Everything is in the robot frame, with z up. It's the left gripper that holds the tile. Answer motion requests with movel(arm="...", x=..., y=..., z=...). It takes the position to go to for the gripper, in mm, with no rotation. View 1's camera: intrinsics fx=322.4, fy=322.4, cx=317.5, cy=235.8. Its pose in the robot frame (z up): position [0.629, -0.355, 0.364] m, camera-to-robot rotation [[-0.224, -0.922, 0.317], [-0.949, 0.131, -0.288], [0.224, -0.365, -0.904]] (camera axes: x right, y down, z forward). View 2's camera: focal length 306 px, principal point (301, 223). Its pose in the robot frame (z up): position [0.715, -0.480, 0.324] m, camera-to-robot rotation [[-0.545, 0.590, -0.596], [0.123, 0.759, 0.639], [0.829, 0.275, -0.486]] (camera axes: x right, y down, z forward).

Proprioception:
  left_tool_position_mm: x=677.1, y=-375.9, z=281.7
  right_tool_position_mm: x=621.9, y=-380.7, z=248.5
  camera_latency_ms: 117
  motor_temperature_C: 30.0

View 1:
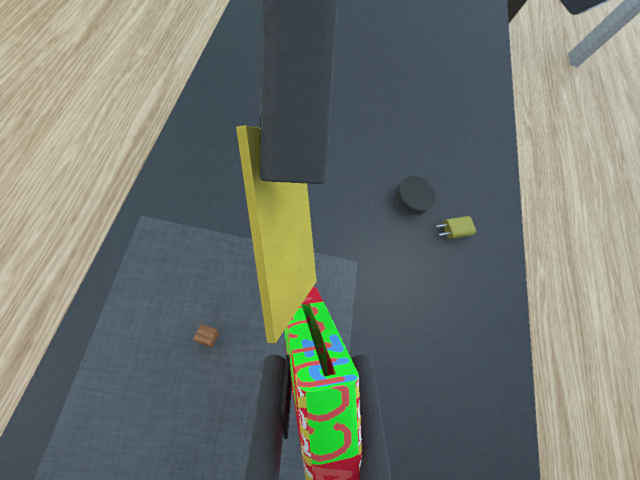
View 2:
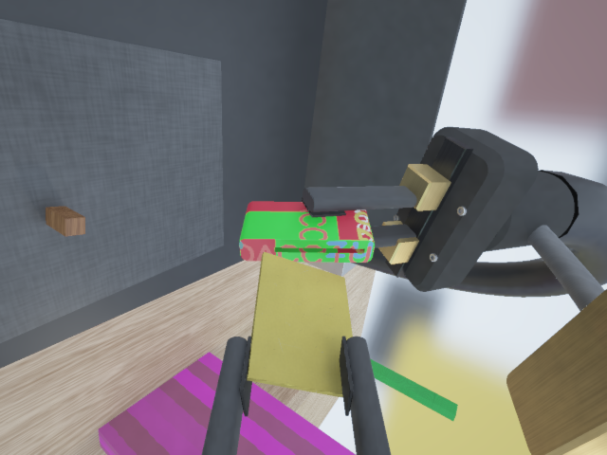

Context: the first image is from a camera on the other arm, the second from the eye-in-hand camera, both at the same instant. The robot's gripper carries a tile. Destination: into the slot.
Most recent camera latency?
117 ms
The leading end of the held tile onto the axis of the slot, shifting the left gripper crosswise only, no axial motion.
movel(arm="left", x=673.1, y=-379.4, z=287.8)
